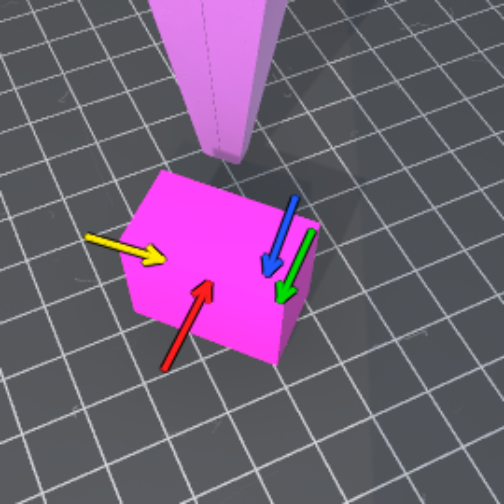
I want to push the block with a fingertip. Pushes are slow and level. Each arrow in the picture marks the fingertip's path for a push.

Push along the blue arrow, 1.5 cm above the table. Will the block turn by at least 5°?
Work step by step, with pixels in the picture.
The push goes from [295, 197] to [267, 273].
In the picture, it goes mostly down.
The center of mass is at [221, 270]. Projected to the push's height, it's at [221, 277].
The push's line passes right of the center of mass.
Pushing down, right of the center of mass, turns it clockwise.
Answer: Yes
